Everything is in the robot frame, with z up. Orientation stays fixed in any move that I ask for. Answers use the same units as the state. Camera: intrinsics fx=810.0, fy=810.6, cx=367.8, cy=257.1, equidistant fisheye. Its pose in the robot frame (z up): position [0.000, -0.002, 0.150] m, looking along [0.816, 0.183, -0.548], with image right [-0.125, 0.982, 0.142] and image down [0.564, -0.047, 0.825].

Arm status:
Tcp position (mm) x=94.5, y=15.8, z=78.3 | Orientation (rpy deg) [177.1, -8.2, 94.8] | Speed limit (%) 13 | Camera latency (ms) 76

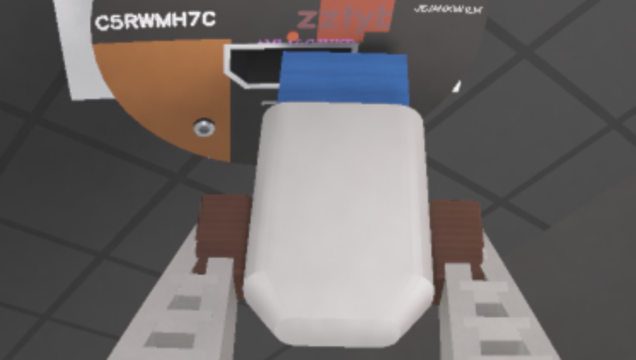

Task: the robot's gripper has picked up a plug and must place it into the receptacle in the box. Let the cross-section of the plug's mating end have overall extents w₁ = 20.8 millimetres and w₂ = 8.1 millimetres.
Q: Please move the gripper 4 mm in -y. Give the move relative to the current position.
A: x=0.0, y=-4.0, z=0.0
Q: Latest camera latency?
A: 76 ms
